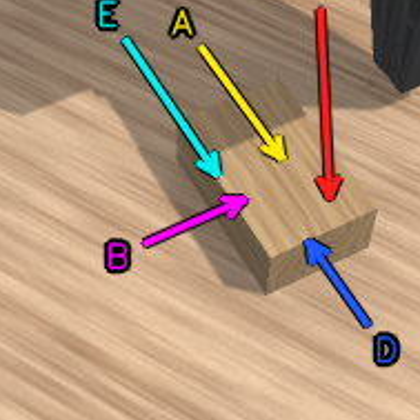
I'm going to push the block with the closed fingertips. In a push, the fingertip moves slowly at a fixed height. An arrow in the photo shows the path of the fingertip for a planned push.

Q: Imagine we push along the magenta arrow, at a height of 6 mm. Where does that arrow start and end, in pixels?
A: From (145, 243) to (243, 200)

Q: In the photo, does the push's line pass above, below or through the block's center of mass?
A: Through it

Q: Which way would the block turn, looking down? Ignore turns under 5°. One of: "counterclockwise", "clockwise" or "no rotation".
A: no rotation
